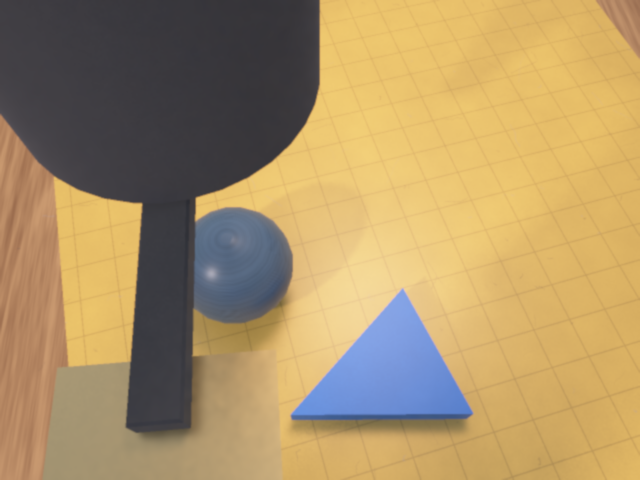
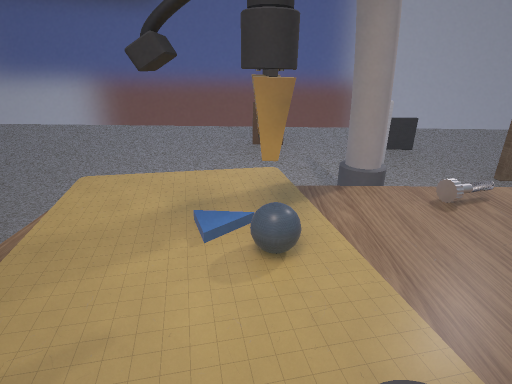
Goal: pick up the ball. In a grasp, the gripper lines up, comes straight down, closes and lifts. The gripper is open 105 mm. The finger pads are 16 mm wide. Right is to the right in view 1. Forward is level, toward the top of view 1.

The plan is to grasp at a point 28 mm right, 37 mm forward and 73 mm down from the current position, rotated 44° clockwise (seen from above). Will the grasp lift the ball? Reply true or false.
false
